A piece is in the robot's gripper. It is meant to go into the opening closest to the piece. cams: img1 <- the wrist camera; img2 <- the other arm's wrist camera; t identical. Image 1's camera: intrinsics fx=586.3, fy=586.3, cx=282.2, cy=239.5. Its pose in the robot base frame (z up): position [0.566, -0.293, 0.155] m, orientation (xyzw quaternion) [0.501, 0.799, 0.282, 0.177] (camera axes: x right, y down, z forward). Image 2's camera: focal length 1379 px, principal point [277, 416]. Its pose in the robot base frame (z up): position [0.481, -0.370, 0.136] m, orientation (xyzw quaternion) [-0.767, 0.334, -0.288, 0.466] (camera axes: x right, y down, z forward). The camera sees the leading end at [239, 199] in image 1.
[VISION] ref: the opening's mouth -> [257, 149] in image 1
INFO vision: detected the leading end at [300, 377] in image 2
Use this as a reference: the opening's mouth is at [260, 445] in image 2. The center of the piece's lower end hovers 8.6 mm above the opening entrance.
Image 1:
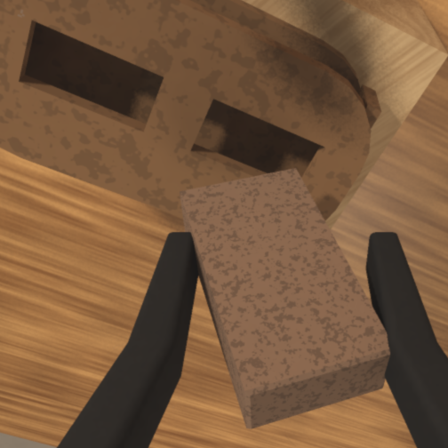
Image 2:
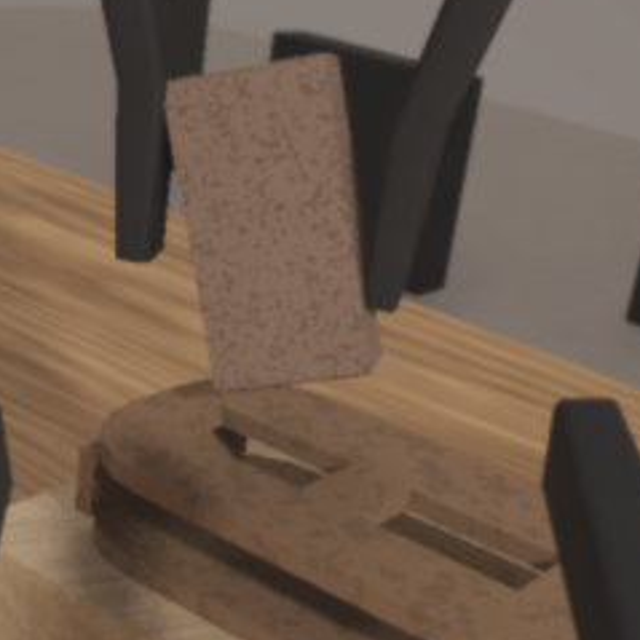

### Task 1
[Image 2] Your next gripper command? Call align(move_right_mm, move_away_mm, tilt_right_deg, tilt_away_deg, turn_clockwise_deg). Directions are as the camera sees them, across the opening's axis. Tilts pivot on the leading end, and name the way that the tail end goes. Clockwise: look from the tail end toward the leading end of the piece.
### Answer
align(-4.1, -5.0, 17, -11, 26)
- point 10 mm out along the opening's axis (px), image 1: [255, 177]
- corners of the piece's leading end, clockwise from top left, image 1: [182, 191], [291, 169], [290, 206], [187, 229]
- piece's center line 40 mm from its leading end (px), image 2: [251, 77]
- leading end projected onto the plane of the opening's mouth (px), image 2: [292, 434]
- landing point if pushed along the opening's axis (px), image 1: [241, 174]
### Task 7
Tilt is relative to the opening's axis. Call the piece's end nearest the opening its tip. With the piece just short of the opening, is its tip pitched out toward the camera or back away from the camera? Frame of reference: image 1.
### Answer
Out toward the camera
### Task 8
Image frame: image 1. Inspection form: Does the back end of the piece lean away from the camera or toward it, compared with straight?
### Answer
The back end leans 6° away from the camera.
